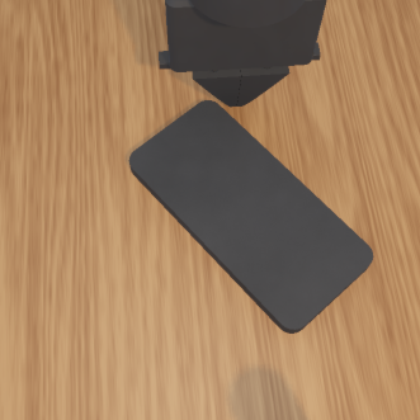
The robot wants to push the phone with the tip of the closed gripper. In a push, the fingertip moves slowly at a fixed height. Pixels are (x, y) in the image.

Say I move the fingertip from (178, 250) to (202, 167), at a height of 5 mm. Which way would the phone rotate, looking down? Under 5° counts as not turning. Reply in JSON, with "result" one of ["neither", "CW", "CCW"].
{"result": "CW"}
